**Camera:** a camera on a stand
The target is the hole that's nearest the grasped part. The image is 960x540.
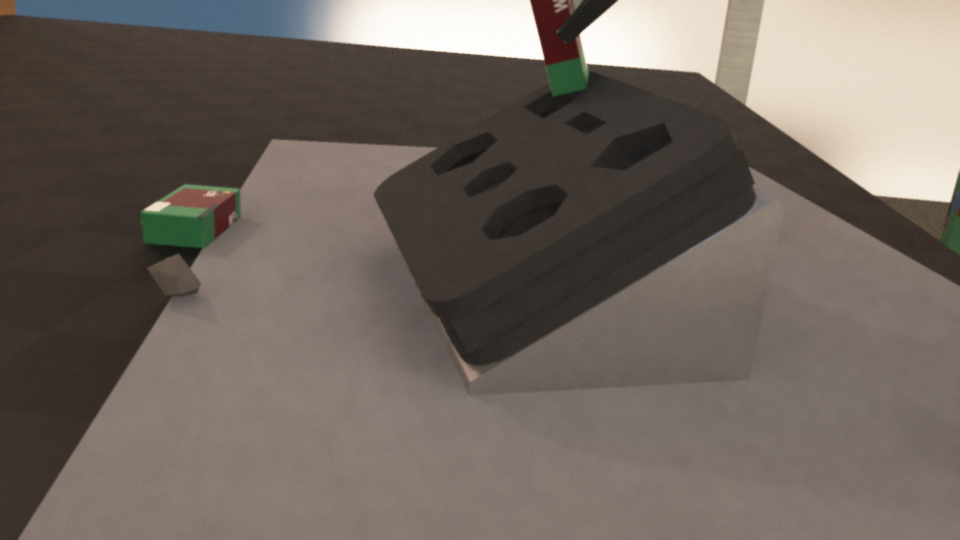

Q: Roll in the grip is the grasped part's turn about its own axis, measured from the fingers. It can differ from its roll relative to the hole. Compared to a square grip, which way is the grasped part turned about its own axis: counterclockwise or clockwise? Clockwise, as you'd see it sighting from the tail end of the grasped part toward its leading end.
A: Clockwise

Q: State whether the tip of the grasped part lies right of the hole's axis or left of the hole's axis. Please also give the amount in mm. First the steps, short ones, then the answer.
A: Leading end at (571, 84), hole at (548, 103)
Gap along the axis ≈ 2.4 mm
Pushed straight in, it lands at (573, 89)
Its miss has a component of 28.8 px right
Scale that way ≈ 2.34 px/mm
Offset = 28.8 / 2.34 = 12.3 mm
Answer: Right, 12.3 mm

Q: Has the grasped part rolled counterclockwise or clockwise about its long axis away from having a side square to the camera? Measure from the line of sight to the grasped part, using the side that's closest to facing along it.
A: Clockwise

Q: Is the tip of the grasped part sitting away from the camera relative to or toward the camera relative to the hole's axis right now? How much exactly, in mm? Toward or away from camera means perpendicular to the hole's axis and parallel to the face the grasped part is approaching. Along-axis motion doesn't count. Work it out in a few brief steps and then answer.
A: Leading end at (571, 84), hole at (548, 103)
Gap along the axis ≈ 2.4 mm
Pushed straight in, it lands at (573, 89)
Its miss has a component of 1.1 px away from the camera
Scale that way ≈ 0.69 px/mm
Offset = 1.1 / 0.69 = 1.6 mm
Answer: Away, 1.6 mm

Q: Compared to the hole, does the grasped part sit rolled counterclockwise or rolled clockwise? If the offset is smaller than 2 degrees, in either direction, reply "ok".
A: Clockwise

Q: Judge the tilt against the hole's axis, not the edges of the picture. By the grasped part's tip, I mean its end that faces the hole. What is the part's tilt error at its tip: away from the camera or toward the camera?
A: The tip is off by 3° toward the camera.

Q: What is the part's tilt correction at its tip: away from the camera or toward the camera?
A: The tip needs 3° away from the camera.

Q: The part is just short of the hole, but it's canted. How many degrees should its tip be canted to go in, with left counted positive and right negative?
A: -11°
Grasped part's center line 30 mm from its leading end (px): (555, 15)
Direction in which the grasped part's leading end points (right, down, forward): [0.26, 0.87, 0.41]
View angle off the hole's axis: 73 degrees
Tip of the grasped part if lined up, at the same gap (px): (545, 98)
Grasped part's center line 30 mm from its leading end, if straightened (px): (542, 21)
